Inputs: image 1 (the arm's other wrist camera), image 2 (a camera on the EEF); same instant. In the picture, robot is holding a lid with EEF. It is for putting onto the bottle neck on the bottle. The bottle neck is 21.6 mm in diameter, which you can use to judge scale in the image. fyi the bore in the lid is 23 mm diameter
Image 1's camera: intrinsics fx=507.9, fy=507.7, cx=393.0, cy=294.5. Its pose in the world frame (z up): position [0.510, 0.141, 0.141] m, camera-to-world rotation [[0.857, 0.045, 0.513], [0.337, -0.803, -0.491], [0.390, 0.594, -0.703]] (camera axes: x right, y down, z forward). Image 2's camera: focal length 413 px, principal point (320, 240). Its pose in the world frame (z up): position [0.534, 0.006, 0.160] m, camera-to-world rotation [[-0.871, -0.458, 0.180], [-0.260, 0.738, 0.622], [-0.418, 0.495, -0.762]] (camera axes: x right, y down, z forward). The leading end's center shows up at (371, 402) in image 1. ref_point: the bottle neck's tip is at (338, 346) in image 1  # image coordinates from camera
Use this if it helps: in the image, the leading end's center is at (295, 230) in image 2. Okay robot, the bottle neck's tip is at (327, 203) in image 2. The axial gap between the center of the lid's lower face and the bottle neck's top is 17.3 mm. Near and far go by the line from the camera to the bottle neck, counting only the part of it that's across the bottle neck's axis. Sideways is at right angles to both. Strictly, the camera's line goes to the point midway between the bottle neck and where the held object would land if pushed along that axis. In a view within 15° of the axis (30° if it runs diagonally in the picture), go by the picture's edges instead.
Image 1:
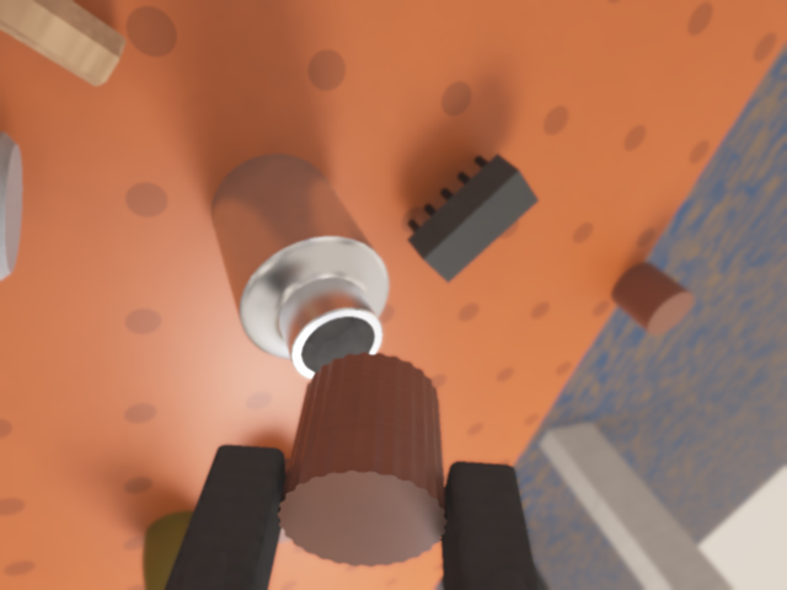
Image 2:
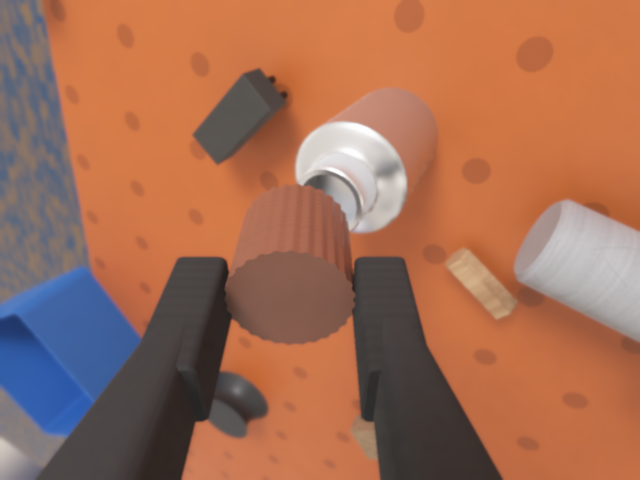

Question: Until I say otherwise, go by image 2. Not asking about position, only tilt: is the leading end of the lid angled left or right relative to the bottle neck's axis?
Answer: left
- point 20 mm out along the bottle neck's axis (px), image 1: (370, 414)
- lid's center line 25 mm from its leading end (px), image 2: (290, 299)
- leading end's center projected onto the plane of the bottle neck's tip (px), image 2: (323, 201)
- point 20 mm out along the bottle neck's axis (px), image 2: (295, 237)
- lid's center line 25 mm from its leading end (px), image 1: (362, 518)
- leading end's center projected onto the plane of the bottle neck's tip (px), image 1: (344, 346)
